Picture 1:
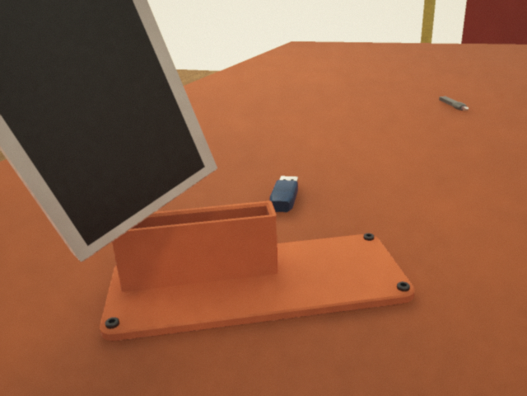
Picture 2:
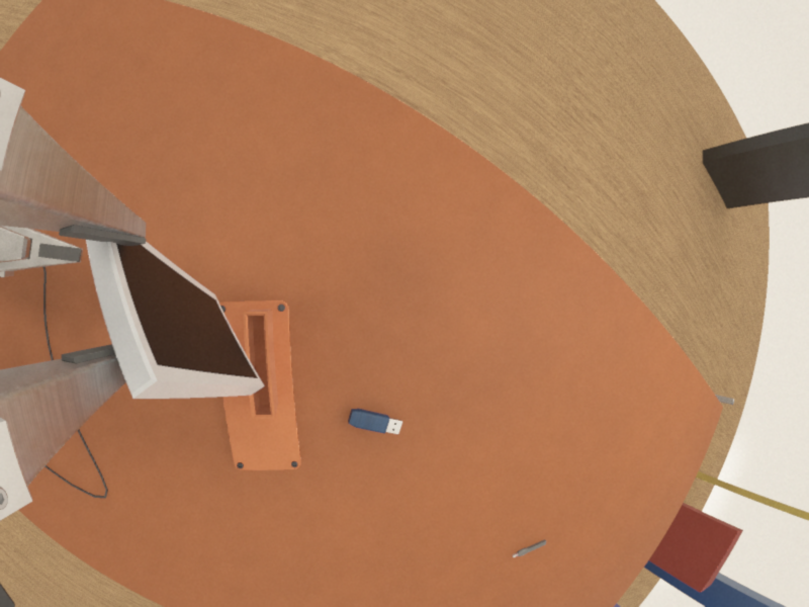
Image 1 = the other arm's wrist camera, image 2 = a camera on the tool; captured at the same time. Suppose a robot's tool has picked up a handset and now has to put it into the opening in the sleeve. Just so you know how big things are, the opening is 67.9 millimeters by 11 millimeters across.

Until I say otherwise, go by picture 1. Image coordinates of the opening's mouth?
(194, 215)

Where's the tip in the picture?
(149, 209)

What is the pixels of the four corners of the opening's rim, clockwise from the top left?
(120, 217), (266, 203), (269, 213), (116, 229)

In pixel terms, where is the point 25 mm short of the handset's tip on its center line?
(122, 159)

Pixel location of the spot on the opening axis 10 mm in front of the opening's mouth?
(192, 196)

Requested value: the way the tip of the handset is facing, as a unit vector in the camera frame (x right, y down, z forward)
[0.28, 0.79, 0.54]

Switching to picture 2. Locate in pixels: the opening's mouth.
(258, 367)

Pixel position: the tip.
(231, 343)

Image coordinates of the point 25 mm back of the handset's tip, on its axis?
(216, 337)

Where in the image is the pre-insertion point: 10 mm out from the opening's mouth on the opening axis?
(256, 370)

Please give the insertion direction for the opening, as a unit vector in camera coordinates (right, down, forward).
[-0.28, -0.03, 0.96]

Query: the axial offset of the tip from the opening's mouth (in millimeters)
12.0

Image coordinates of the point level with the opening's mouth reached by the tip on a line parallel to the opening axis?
(235, 341)

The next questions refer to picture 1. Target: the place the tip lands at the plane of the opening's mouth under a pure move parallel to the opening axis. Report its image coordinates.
(153, 235)

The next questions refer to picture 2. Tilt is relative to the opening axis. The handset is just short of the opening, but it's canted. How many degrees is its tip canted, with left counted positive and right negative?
-7°

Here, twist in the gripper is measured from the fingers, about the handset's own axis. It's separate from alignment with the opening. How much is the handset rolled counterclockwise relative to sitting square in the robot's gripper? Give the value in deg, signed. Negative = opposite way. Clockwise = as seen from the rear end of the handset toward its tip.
32

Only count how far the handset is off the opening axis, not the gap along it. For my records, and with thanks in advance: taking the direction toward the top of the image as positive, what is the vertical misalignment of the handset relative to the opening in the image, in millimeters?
+17.5 mm

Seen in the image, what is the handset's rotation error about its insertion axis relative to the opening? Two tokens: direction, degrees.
anticlockwise 31

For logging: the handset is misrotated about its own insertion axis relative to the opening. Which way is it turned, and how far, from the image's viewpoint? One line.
counterclockwise 31 degrees

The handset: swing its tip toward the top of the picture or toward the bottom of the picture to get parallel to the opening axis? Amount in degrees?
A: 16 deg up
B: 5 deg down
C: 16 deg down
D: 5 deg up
A

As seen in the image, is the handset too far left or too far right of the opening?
Too far left

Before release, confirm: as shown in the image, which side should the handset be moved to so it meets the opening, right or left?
Right

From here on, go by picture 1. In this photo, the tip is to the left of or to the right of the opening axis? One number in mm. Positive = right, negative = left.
-18.8

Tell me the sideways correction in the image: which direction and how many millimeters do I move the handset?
Right, 18.8 mm
